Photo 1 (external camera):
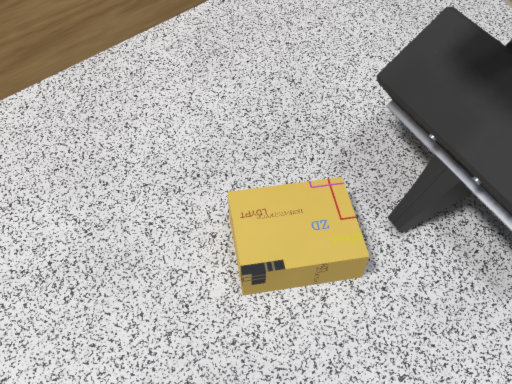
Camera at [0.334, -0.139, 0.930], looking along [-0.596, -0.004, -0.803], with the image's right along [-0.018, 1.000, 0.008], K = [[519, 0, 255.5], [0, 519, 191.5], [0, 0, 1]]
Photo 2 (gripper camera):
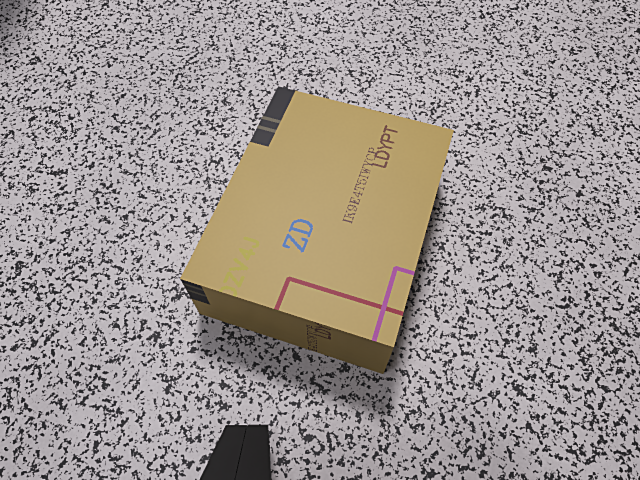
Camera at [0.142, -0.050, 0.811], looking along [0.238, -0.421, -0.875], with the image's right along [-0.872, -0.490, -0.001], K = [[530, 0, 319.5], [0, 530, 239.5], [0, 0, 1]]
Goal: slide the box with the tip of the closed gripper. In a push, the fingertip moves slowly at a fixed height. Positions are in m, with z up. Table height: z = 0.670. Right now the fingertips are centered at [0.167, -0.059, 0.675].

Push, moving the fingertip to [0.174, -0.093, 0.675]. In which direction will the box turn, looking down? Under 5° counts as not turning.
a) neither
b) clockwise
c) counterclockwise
a

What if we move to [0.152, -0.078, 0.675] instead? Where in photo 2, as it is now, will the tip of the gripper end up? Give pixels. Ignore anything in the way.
[338, 399]
